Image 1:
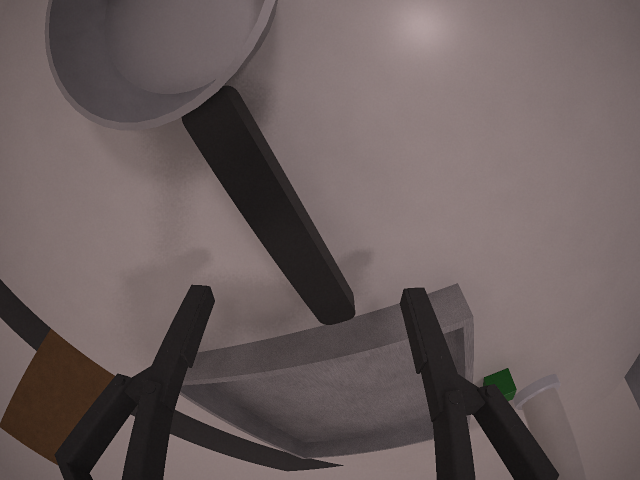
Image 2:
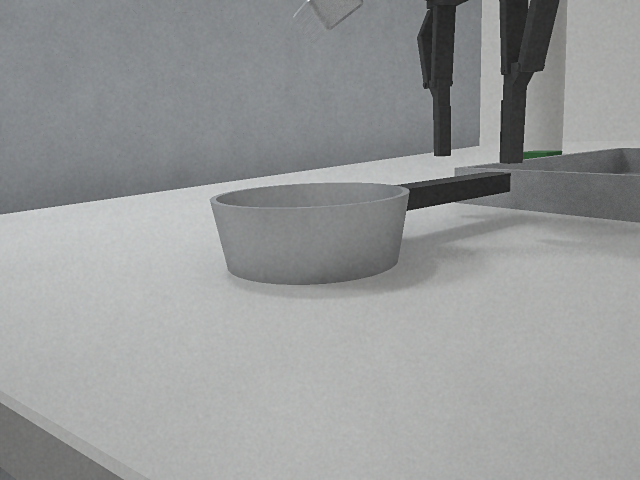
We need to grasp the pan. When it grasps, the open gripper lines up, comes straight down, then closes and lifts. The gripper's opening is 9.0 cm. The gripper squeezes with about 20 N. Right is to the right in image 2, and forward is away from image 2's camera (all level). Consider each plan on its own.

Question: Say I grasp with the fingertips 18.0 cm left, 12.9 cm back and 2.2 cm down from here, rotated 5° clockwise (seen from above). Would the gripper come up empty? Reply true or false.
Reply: true

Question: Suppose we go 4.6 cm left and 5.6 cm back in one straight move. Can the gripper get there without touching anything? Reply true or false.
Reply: true

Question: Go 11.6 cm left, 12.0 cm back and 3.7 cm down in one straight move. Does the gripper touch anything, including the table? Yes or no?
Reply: Yes

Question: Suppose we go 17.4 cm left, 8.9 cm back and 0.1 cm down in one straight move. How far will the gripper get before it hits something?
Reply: All the way

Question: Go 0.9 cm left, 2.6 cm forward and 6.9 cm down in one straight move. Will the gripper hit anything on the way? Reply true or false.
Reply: true

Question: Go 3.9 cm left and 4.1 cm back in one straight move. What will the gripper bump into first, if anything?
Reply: Nothing
